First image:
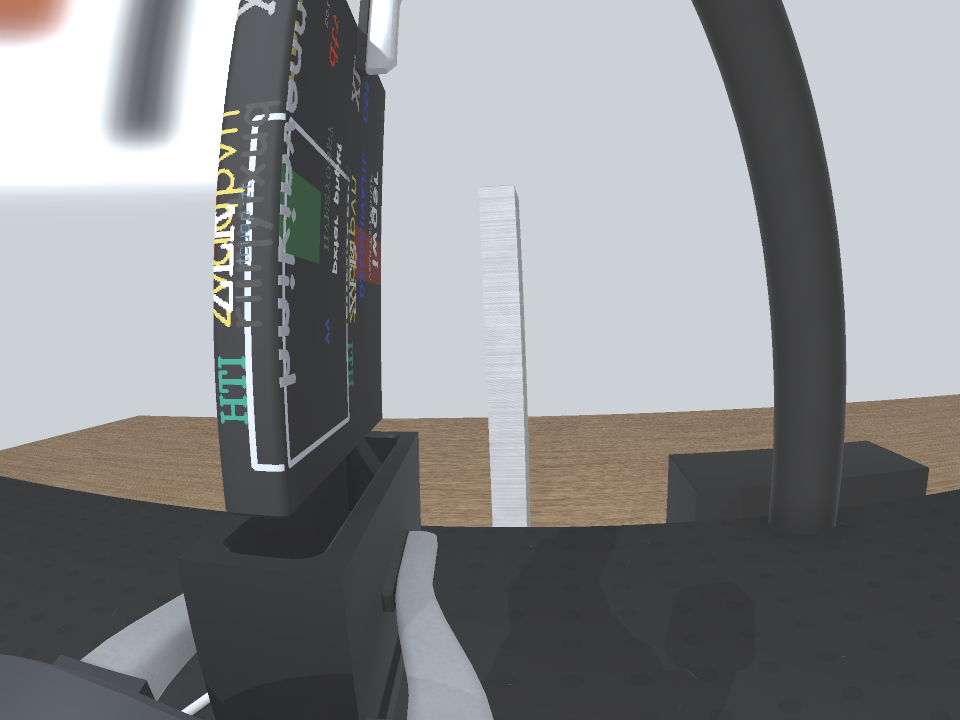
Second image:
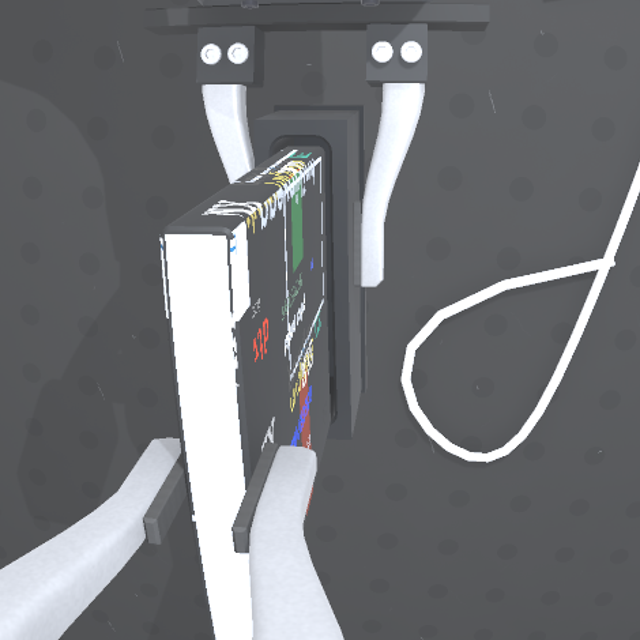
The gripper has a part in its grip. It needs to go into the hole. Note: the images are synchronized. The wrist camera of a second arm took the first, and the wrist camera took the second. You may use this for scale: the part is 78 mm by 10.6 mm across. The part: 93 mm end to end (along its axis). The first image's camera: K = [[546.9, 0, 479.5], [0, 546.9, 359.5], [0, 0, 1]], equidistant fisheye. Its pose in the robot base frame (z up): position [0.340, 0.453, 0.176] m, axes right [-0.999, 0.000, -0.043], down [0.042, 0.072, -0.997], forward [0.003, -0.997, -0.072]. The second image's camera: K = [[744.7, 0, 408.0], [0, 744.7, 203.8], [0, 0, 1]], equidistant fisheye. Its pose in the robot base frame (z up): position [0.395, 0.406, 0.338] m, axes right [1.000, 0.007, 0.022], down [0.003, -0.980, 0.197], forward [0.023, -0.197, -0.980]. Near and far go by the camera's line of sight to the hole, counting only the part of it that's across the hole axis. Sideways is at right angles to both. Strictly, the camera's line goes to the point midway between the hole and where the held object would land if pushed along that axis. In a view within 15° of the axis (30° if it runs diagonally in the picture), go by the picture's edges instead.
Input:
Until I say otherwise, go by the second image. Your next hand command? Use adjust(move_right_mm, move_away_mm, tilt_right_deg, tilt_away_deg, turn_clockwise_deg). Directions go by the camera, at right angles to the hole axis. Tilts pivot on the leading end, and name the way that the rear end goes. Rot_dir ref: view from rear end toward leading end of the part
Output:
adjust(-1.3, 1.5, 0, 0, 0)
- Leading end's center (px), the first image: [326, 453]
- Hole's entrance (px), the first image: [337, 475]
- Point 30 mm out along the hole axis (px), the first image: [332, 332]
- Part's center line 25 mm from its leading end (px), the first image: [322, 333]
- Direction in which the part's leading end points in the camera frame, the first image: [0.00, 1.00, 0.08]
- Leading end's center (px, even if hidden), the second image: [307, 292]
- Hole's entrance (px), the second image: [303, 289]
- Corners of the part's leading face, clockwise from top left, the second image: [285, 147], [322, 147], [329, 423], [295, 421]
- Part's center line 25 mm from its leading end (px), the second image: [291, 325]
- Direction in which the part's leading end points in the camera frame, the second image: [0.02, -0.19, 0.98]
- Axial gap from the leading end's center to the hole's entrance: 4.9 mm
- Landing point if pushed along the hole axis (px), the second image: [310, 287]
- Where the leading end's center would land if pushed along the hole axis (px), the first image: [328, 475]
